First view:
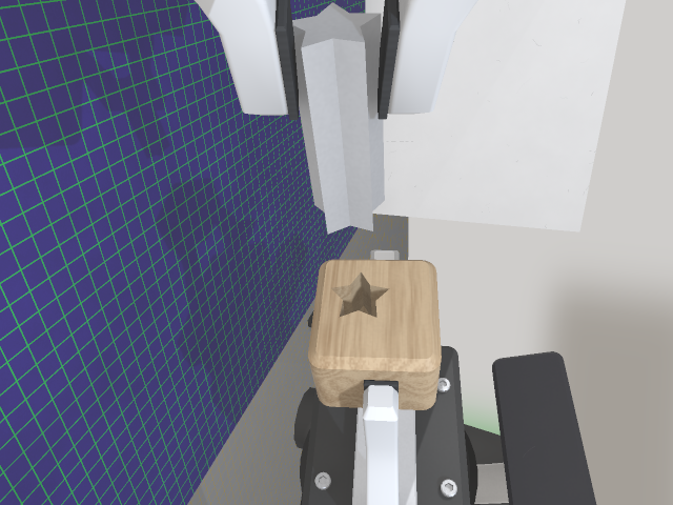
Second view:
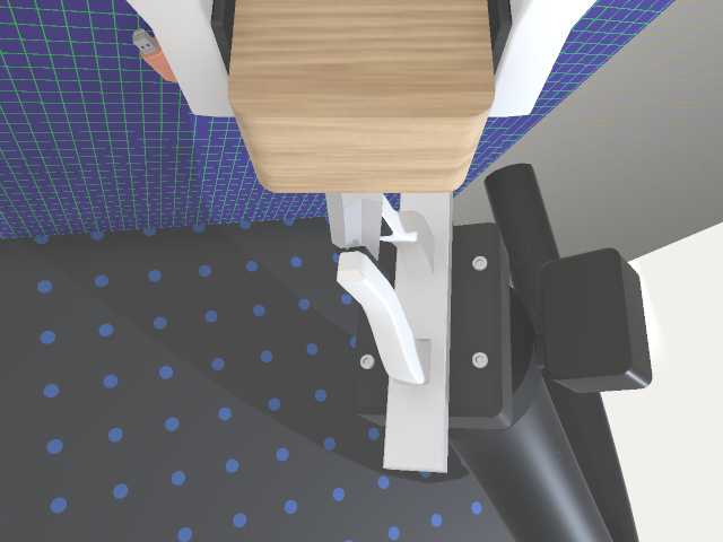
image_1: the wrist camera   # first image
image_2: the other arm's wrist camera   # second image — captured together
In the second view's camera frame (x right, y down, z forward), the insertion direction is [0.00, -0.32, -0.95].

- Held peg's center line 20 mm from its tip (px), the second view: (357, 221)
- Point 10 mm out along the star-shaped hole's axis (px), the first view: (357, 268)
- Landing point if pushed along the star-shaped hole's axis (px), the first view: (358, 301)
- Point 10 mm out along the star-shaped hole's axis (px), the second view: (347, 131)
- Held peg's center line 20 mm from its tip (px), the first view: (341, 119)
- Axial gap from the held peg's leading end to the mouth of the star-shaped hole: 29.1 mm
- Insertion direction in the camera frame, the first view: [0.08, 0.66, 0.75]
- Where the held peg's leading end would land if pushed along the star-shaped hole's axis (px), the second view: (355, 94)
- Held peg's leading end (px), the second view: (357, 182)
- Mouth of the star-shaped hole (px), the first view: (359, 296)
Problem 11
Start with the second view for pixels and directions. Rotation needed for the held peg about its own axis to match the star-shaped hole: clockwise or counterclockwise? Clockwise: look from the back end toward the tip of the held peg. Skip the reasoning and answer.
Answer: Clockwise
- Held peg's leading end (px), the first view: (349, 210)
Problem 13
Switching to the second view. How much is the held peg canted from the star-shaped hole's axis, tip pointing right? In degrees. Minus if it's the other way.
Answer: 0
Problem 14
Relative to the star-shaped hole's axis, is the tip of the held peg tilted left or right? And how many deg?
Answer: 0 degrees
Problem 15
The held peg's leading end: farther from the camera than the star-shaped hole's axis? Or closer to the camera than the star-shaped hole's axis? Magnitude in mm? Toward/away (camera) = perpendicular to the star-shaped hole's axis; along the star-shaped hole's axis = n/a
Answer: 0.2 mm farther
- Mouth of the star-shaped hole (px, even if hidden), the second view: (345, 95)
